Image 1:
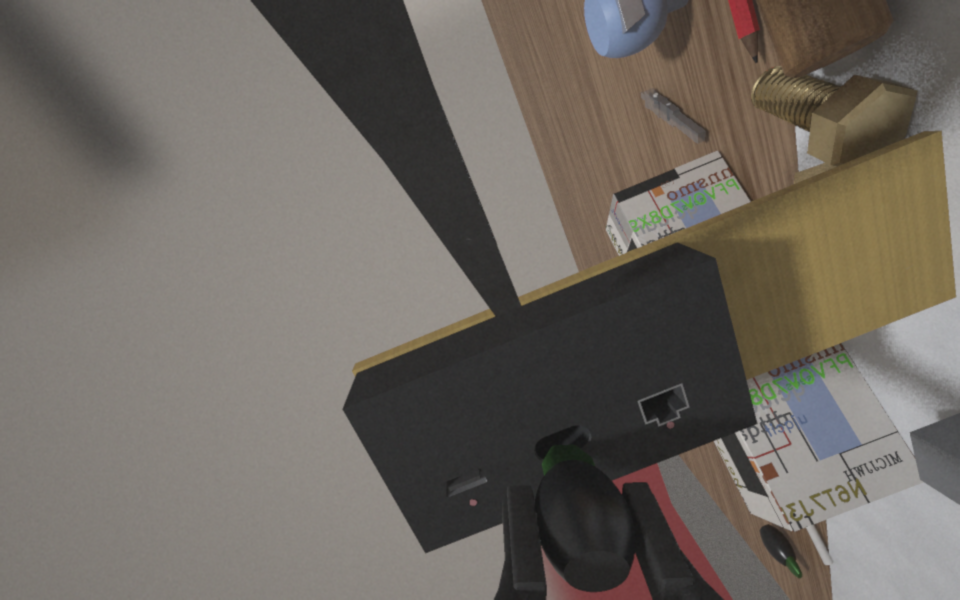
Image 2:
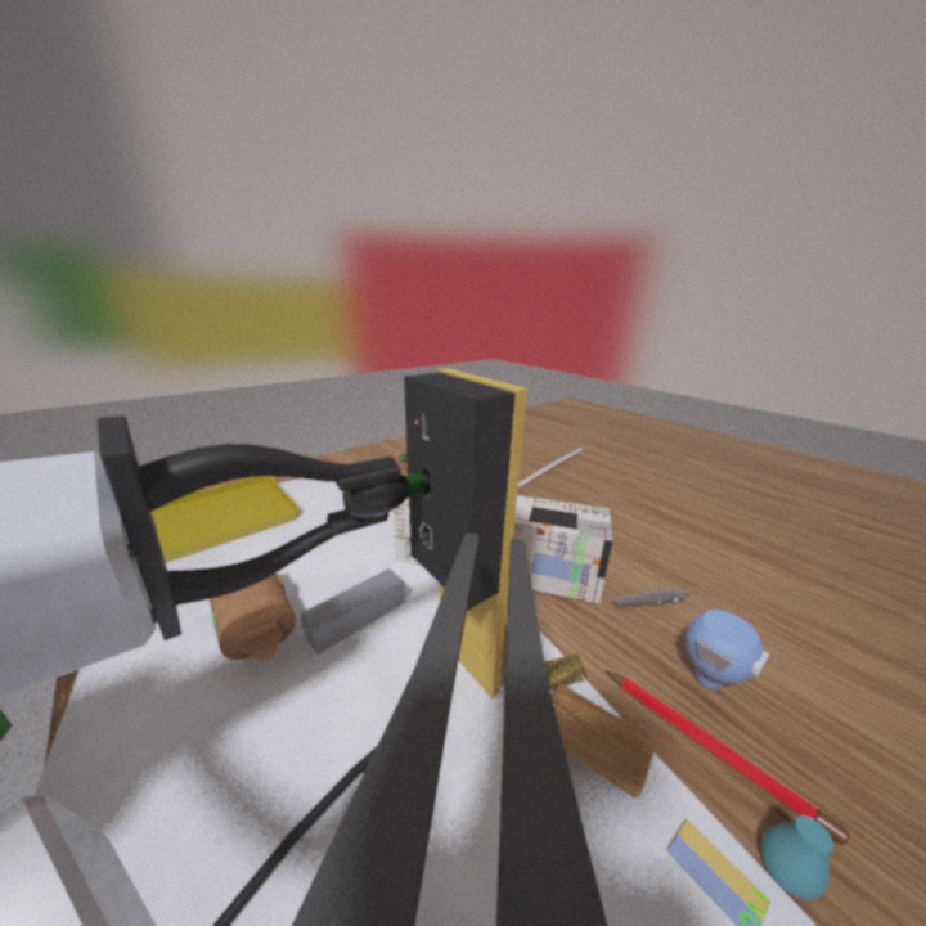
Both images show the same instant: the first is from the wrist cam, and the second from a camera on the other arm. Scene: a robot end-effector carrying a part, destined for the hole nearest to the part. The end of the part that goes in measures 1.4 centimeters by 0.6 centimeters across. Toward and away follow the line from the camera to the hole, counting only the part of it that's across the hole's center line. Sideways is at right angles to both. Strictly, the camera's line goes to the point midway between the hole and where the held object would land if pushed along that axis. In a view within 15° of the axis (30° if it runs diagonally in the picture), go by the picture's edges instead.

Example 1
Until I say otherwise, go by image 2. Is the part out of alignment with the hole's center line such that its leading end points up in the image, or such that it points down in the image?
Down

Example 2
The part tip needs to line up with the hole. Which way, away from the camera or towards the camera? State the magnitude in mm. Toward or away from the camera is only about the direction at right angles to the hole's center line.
Towards, 1 mm

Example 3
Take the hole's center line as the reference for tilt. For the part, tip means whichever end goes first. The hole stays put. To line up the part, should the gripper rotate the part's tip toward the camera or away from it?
Rotate the tip 2° toward the camera.

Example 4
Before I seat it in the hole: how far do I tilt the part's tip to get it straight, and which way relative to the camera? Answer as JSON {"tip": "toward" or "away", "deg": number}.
{"tip": "toward", "deg": 2}

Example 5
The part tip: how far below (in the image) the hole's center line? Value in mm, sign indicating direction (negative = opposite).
-1

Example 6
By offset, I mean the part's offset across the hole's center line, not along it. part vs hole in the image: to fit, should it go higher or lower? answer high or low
low

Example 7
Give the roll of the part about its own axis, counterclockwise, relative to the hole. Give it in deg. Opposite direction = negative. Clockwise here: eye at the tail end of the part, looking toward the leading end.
-20
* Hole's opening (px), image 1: (562, 443)
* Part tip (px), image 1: (564, 450)
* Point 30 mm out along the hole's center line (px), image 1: (594, 524)
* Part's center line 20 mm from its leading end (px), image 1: (577, 501)
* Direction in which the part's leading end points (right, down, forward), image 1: [-0.01, -0.31, 0.95]
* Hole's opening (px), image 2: (426, 484)
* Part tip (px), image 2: (423, 483)
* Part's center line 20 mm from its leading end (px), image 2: (387, 491)
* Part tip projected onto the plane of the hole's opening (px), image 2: (424, 482)
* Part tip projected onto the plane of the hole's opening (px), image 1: (563, 449)
